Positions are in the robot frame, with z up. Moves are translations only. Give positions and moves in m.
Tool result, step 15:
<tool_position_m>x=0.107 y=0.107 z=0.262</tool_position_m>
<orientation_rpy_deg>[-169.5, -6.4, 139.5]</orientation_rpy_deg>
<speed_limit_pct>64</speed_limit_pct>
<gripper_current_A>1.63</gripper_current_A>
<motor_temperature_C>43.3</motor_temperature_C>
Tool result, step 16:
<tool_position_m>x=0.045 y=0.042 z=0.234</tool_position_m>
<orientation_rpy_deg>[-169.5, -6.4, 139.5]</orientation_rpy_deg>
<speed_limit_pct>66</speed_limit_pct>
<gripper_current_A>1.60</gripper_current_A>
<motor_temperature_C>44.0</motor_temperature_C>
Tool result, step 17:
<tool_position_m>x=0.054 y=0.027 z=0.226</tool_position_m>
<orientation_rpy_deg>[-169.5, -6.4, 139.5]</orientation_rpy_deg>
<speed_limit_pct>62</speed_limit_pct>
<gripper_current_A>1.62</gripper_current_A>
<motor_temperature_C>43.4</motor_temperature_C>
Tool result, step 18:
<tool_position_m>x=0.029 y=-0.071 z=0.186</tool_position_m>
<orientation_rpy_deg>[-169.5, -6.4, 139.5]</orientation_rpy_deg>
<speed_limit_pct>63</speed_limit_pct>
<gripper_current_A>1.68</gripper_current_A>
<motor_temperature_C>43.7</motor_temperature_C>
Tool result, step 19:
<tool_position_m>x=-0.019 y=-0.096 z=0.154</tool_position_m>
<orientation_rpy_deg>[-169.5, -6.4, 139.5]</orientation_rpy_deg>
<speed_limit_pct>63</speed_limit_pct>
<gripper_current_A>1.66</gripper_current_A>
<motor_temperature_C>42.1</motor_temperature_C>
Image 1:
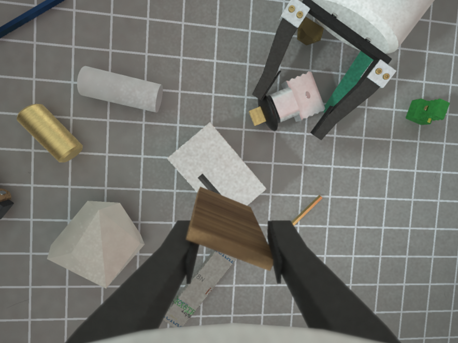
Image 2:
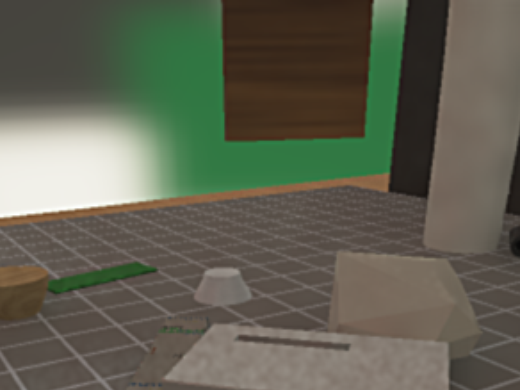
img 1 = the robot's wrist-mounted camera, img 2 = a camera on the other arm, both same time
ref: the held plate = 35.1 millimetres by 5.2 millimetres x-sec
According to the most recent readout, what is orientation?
[-169.5, -6.4, 139.5]
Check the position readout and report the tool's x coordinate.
-0.019 m
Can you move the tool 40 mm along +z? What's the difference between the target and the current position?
x=0.000 y=0.000 z=0.040
